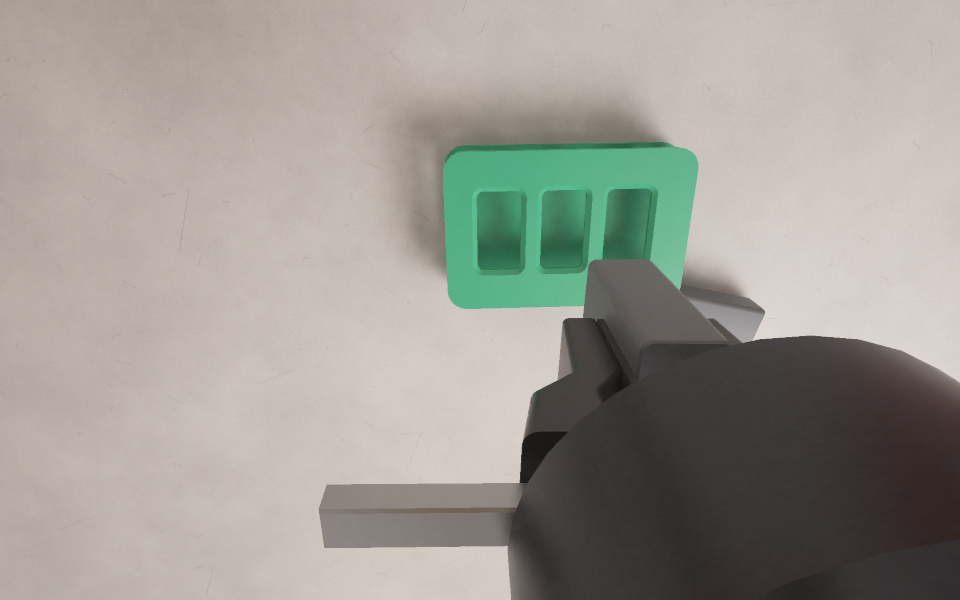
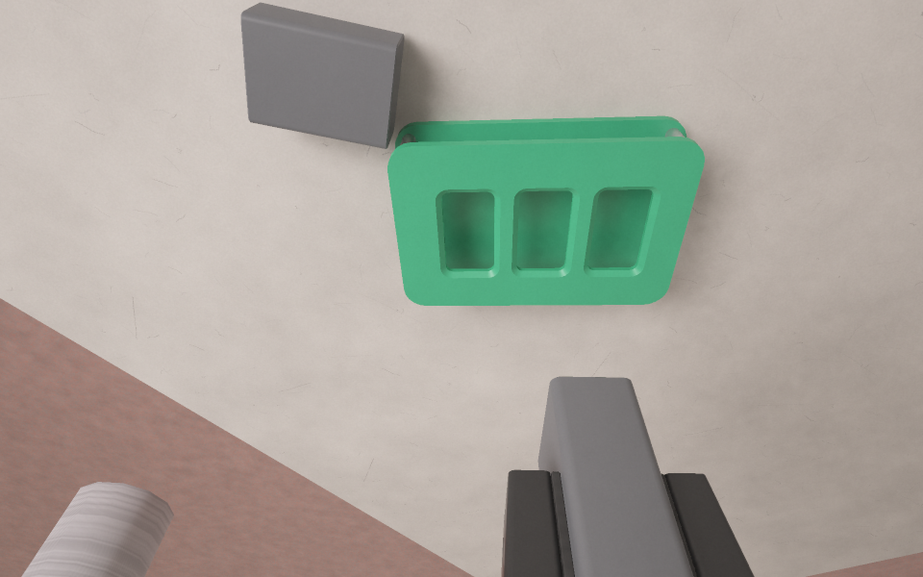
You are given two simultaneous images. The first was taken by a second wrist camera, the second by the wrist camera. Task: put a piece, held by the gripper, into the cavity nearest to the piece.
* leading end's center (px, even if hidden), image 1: (614, 315)
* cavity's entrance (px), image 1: (563, 231)
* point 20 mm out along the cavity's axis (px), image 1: (572, 245)
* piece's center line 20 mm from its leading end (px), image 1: (635, 351)
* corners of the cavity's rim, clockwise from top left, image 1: (543, 191), (588, 190), (582, 269), (540, 270)
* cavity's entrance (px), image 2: (543, 235)
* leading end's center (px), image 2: (580, 423)
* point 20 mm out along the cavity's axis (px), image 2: (549, 268)
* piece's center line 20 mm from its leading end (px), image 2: (596, 505)
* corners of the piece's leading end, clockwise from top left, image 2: (552, 376), (630, 377), (605, 464), (539, 462)
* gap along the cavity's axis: 82.3 mm
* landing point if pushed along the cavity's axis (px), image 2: (546, 233)
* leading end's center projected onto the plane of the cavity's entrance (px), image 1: (561, 233)
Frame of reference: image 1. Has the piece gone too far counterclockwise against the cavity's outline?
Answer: No
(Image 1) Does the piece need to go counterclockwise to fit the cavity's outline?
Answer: Yes
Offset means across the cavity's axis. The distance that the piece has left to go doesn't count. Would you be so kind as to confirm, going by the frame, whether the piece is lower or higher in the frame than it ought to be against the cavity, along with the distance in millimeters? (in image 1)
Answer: Lower, 0.9 mm
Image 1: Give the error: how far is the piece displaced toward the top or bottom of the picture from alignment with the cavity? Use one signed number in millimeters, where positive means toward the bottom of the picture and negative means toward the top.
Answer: +0.9 mm
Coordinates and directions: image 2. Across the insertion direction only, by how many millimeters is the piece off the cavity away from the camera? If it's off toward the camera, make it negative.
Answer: -0.7 mm
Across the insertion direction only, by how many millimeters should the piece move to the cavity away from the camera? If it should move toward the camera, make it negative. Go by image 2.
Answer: +0.7 mm
